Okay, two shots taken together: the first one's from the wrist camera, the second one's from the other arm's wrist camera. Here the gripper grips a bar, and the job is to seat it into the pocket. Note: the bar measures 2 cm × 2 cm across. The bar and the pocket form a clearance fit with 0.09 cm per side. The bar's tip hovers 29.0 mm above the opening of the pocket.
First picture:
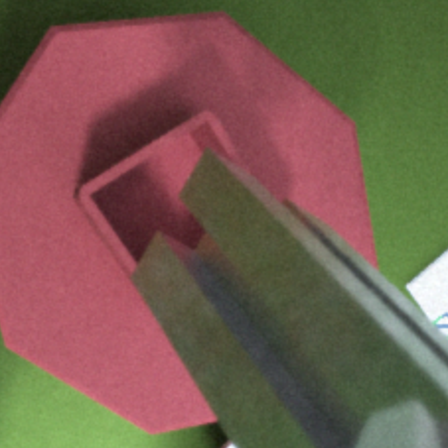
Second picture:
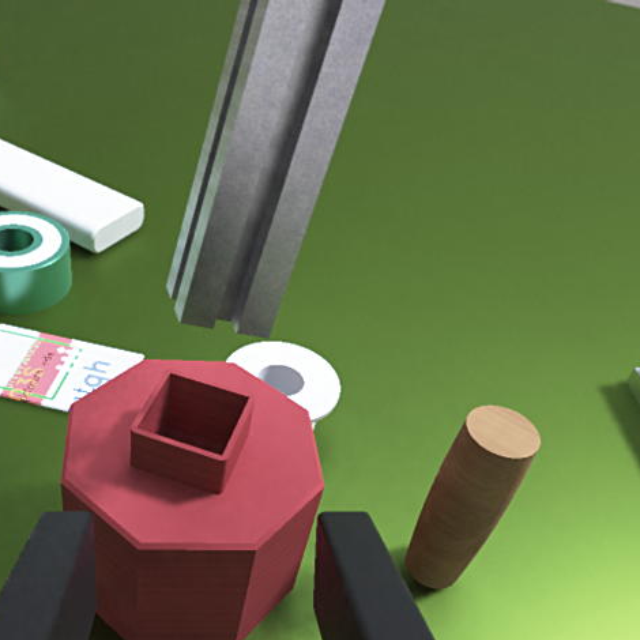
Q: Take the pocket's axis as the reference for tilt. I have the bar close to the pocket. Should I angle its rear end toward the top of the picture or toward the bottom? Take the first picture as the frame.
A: Top

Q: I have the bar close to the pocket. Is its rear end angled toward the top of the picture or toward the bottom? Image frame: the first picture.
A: Bottom

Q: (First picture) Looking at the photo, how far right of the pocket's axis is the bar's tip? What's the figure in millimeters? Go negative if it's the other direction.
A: +1

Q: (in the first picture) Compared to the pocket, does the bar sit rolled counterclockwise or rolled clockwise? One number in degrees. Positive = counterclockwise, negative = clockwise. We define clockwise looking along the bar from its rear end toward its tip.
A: +28

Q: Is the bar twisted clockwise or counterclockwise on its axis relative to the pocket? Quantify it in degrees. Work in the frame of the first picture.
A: 28° counterclockwise

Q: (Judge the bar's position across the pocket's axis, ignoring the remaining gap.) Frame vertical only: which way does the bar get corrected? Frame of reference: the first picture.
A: Toward the top

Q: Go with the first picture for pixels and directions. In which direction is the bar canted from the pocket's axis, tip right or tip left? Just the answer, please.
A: left
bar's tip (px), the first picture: (231, 250)
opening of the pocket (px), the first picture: (190, 221)
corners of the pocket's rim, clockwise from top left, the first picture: (88, 195), (207, 120), (284, 245), (173, 317)
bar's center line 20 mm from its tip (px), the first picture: (277, 305)
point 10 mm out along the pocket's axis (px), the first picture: (201, 221)
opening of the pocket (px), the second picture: (194, 412)
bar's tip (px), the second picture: (215, 311)
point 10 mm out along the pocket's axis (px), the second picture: (197, 382)
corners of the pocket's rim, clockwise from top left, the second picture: (170, 372), (249, 397), (222, 455), (136, 428)
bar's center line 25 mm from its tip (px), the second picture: (248, 202)
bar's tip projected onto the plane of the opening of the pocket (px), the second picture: (205, 404)
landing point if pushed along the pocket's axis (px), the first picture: (196, 245)

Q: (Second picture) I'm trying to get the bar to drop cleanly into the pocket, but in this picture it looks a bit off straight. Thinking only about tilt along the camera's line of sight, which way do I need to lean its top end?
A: Toward the camera

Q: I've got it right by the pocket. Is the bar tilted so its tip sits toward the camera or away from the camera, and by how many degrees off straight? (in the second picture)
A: Tip toward the camera, 16°

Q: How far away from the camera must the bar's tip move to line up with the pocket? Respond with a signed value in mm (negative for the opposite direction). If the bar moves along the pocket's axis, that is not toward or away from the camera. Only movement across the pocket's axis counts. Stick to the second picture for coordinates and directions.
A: -3

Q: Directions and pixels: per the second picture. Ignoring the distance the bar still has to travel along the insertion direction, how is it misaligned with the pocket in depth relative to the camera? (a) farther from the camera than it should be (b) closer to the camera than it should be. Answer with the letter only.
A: a
